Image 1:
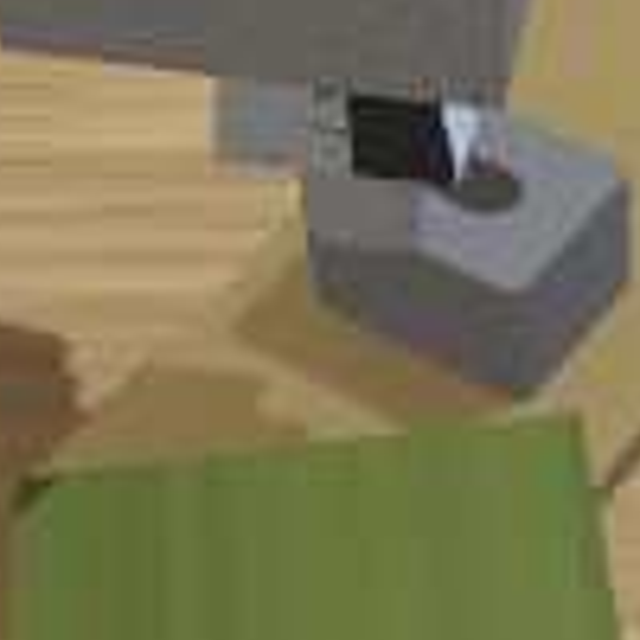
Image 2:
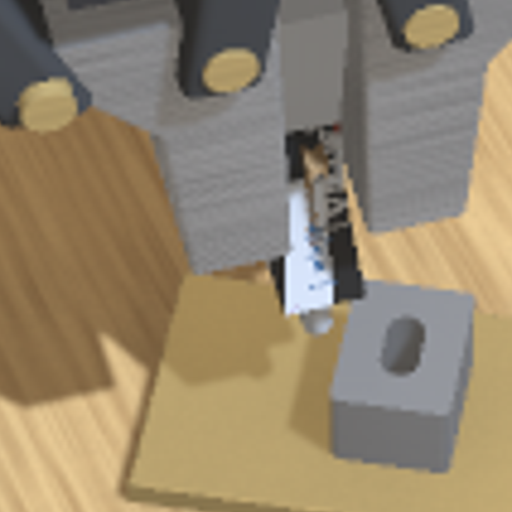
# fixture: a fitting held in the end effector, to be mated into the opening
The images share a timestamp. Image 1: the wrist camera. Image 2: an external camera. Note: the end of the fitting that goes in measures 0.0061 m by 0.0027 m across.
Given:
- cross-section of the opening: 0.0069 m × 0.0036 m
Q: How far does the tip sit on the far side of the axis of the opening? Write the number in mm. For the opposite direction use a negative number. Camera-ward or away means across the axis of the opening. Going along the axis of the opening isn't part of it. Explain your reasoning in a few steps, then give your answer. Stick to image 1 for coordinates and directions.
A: Image 1: tip at [366, 227], opening at [464, 178]
Image 2: tip at [312, 310], opening at [402, 346]
Let g be the gap along the axis, d the offset away from image 1's camera, and s the offset to the right in image 1
s ≈ -5.3 mm
In image 1 it looks -2.1 mm out along the axis: 0.71 g + 0.7 d + 0.02 s = -2.1
In image 2 it looks -8.2 mm across the axis (right is positive): 0.87 d + 0.5 s = -8.2
Solving: g = 3.5 mm, d = -6.4 mm
Answer: -6.4
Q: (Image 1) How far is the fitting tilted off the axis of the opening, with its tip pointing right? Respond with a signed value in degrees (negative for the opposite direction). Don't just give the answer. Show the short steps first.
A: Tip at [366, 227]
10 mm back along its center line: [348, 83]
If it were straight, that would be at [348, 79]
The difference has a component of 0.1 px right
At about 21.24 px/mm, that's 0.1 / 21.24 = 0.0 mm
Its back end leans asin(0.0 / 10) = 0° that way
Answer: 0
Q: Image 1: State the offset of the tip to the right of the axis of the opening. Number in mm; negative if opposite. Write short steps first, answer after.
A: Tip at [366, 227], opening at [464, 178]
Gap along the axis ≈ 3.5 mm
Pushed straight in, it lands at [372, 275]
Its miss has a component of 101.1 px left
Scale that way ≈ 19.08 px/mm
Offset = 101.1 / 19.08 = 5.3 mm
Answer: -5.3
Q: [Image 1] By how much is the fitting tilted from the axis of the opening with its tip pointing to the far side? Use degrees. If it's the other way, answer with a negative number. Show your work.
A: Tip at [366, 227]
10 mm back along its center line: [348, 83]
If it were straight, that would be at [348, 79]
The difference has a component of 4.1 px to the near side
At about 14.27 px/mm, that's 4.1 / 14.27 = 0.3 mm
Its back end leans asin(0.3 / 10) = 2° that way, so its tip points to the far side
Answer: +2
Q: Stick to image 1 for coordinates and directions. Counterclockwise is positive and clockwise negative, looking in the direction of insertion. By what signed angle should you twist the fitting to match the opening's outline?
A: -25°
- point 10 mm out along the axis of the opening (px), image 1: [453, 35]
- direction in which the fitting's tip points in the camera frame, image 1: [0.03, 0.63, 0.78]
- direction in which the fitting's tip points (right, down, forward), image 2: [0.03, 0.58, 0.82]
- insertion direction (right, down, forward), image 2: [0.01, 0.59, 0.81]
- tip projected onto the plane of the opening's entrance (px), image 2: [313, 334]
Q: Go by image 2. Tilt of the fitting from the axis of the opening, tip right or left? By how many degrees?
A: 1° right
